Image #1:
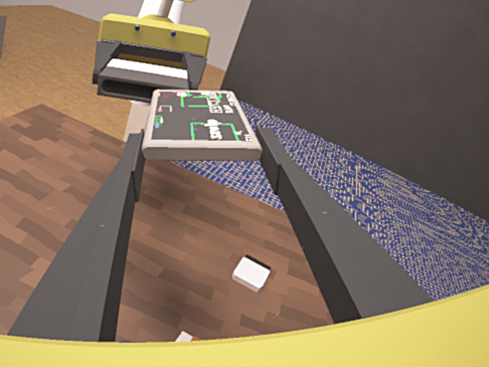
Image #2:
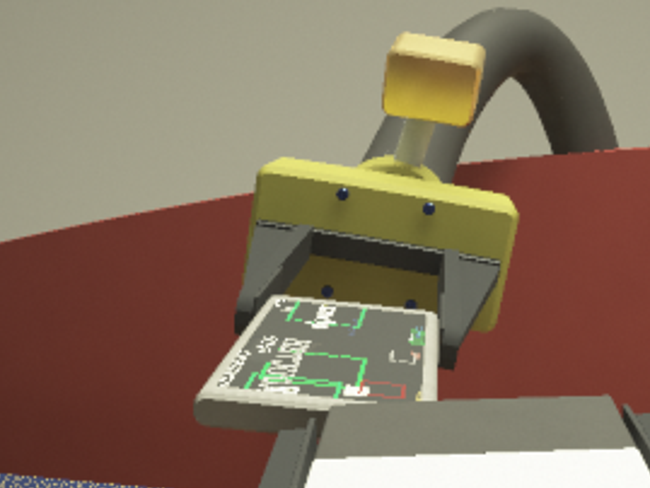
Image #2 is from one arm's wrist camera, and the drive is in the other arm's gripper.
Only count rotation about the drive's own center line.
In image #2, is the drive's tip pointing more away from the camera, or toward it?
Toward
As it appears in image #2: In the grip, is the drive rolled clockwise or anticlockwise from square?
Anticlockwise
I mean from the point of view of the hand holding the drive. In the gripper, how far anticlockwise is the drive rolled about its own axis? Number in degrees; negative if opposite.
-4
